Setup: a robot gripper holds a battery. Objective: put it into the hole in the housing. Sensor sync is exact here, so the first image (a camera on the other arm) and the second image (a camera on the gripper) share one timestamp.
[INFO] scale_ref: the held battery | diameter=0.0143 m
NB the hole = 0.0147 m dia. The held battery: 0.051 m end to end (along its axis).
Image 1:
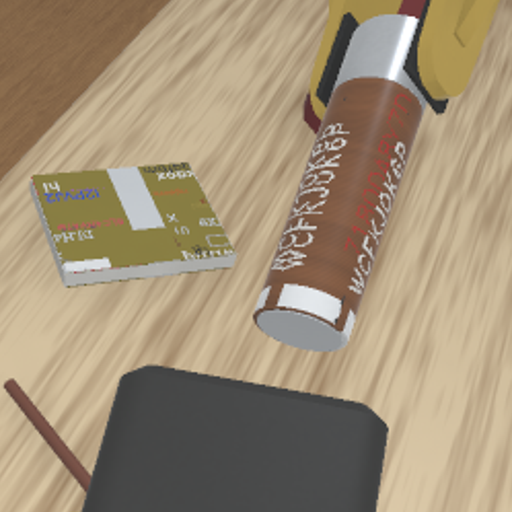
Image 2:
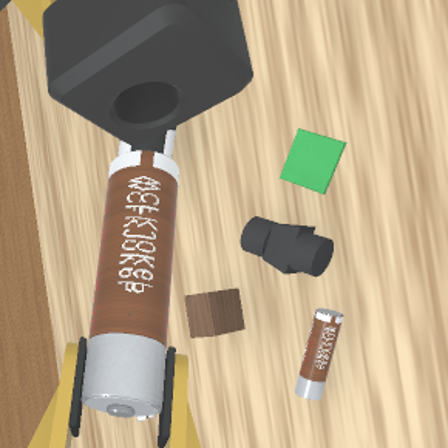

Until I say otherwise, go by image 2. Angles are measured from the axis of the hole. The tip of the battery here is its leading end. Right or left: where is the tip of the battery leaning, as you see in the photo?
right

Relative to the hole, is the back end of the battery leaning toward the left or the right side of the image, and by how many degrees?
Toward the left side, 11 degrees

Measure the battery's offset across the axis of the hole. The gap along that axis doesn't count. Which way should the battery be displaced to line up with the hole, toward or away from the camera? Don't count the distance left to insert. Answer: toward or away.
away

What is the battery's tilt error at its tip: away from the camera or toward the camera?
The tip is off by 5° away from the camera.

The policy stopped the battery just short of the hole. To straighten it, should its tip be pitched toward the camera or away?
Its tip should be pitched toward the camera.
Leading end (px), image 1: (298, 332)
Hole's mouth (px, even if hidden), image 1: (270, 442)
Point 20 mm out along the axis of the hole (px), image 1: (295, 325)
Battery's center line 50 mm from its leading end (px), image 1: (396, 46)
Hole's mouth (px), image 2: (146, 107)
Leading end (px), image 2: (144, 169)
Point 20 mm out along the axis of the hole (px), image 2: (158, 187)
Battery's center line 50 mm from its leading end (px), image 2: (121, 407)
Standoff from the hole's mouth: 17 mm
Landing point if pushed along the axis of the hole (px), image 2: (134, 102)
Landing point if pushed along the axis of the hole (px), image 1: (277, 433)
